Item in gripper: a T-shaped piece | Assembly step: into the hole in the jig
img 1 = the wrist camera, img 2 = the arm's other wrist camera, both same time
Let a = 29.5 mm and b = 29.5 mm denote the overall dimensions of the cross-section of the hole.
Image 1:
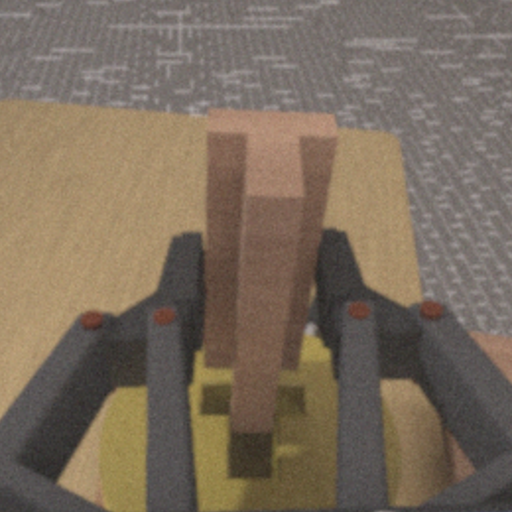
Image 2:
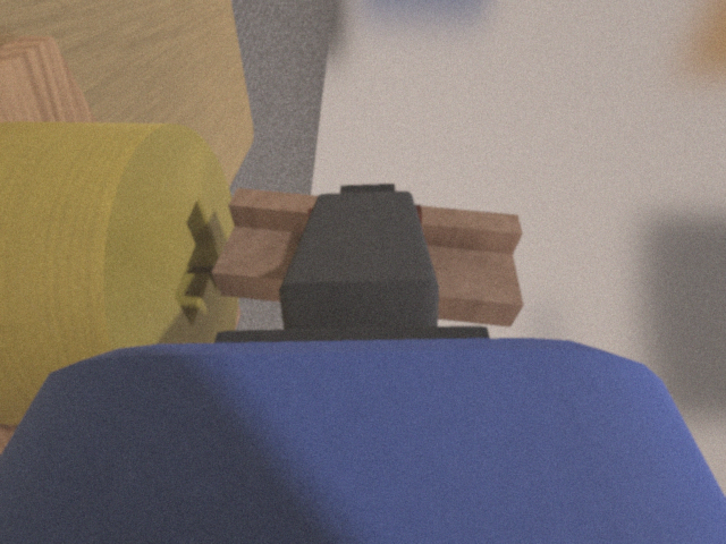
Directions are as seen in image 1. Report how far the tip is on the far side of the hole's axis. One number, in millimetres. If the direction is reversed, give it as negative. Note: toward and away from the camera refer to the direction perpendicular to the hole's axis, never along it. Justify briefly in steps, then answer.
Image 1: tip at (250, 386), hole at (253, 427)
Image 2: tip at (232, 250), hole at (200, 269)
Let g be the gap along the axis, d the offset away from image 1's camera, and s the offset to the right in image 1
s ≈ -1.4 mm
In image 1 it looks 10.6 mm out along the axis: 0.57 g + 0.82 d = 10.6
In image 2 it looks 9.1 mm out along the axis: 0.92 g + 0.27 d + 0.27 s = 9.1
Solving: g = 8.2 mm, d = 7.2 mm
Answer: 7.2

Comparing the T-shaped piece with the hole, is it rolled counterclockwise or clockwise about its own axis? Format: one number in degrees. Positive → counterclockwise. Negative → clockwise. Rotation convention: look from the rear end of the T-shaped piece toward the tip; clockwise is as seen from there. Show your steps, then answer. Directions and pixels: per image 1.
Across its tip, its midline runs from (202, 385) to (299, 387)
Matched to the hole, that would run from (202, 384) to (299, 387)
So it's rolled about 0°
Answer: 0

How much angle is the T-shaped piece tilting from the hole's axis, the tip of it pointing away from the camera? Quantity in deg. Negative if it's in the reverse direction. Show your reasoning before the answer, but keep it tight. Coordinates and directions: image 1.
Tip at (250, 386)
50 mm back along its center line: (262, 266)
If it were straight, that would be at (258, 250)
The difference has a component of 15.1 px closer to the camera
At about 2.83 px/mm, that's 15.1 / 2.83 = 5.3 mm
Its rear end leans asin(5.3 / 50) = 6° that way, so its tip points farther from the camera
Answer: 6

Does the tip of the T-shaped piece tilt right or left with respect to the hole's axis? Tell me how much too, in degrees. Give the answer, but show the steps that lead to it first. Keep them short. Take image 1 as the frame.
Tip at (250, 386)
50 mm back along its center line: (262, 266)
If it were straight, that would be at (258, 250)
The difference has a component of 5.1 px right
At about 4.23 px/mm, that's 5.1 / 4.23 = 1.2 mm
Its rear end leans asin(1.2 / 50) = 1° that way, so its tip points left
Answer: 1° left
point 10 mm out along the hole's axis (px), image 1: (254, 404)
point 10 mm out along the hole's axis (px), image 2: (233, 270)
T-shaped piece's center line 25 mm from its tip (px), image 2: (312, 258)
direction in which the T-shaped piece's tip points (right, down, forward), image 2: [-0.99, -0.10, 0.04]
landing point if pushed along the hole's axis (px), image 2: (205, 250)
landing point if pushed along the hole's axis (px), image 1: (249, 404)

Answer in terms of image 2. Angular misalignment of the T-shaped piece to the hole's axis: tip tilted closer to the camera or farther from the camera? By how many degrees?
3° farther

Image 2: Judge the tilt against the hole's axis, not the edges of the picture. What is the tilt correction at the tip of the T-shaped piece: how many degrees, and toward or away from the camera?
3° toward the camera
